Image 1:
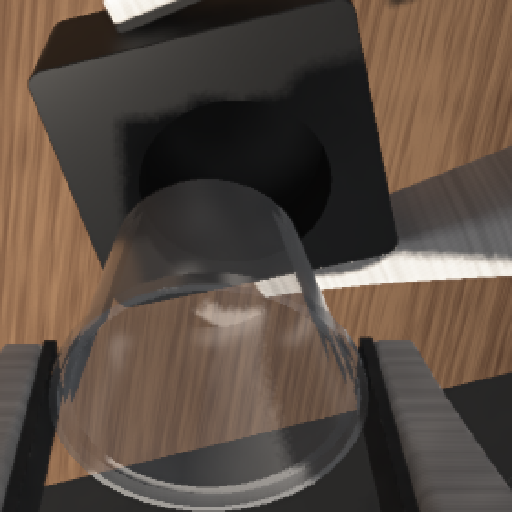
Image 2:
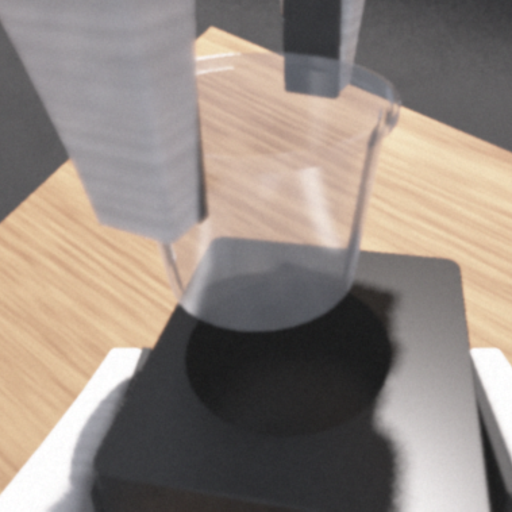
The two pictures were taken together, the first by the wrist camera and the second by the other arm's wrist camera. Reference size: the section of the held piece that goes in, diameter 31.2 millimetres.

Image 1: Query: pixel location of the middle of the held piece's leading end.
(207, 257)

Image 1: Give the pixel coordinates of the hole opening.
(235, 185)

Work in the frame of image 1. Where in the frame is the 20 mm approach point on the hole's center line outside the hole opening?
(240, 258)

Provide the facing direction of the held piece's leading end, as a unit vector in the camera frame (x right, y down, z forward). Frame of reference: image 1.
[0.00, -0.45, 0.89]

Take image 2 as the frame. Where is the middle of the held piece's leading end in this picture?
(262, 263)

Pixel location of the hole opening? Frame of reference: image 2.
(288, 344)

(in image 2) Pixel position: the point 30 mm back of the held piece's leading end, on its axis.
(255, 98)

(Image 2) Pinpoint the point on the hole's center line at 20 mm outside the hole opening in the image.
(286, 246)

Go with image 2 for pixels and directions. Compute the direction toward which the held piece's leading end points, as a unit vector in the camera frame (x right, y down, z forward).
[0.00, 0.90, 0.44]

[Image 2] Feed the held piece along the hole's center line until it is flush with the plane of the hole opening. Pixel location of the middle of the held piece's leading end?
(265, 313)

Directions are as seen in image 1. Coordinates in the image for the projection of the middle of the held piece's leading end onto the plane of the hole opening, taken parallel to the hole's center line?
(206, 218)

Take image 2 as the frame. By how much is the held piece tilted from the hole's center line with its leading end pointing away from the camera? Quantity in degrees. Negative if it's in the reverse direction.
0

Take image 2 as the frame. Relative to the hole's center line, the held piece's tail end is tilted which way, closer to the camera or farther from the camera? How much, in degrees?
0°

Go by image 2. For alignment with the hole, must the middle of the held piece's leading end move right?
yes

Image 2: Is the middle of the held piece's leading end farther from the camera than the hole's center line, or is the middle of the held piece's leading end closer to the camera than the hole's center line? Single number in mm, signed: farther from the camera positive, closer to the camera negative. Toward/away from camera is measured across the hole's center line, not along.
7.8

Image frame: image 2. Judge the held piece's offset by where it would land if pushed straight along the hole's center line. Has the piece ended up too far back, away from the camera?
Yes

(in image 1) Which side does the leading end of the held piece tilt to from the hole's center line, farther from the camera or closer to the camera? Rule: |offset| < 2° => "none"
none
